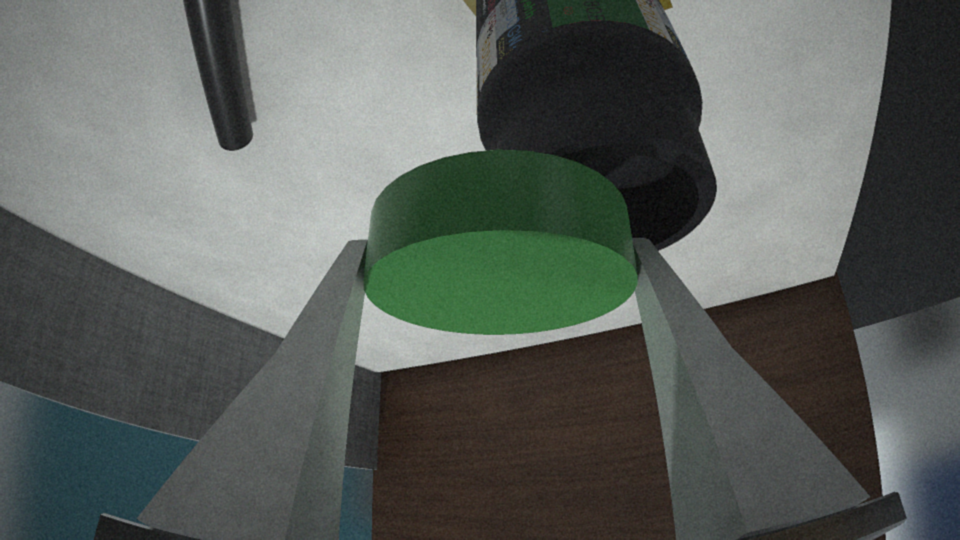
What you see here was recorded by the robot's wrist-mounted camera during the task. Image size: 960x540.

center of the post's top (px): (610, 214)
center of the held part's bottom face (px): (499, 228)
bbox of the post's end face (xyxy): [503, 143, 713, 264]
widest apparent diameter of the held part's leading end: 255 px
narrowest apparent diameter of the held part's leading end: 129 px
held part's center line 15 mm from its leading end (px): (500, 287)
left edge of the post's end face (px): (504, 225)
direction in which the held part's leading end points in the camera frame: [0.00, -0.91, 0.41]
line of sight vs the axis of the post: 58°
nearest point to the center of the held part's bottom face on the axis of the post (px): (612, 226)
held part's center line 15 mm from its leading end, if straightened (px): (501, 286)
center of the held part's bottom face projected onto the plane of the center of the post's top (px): (498, 217)

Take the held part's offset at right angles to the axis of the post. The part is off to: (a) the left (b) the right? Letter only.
a

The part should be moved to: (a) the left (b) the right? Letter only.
b

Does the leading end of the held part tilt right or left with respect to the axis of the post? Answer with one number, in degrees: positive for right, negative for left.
1

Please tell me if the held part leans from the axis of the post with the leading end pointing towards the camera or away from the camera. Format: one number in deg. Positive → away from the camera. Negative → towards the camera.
-3

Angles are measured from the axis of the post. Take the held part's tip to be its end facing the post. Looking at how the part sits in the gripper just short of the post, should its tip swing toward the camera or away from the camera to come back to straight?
Its tip should swing 3° away from the camera.
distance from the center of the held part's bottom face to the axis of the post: 27 mm
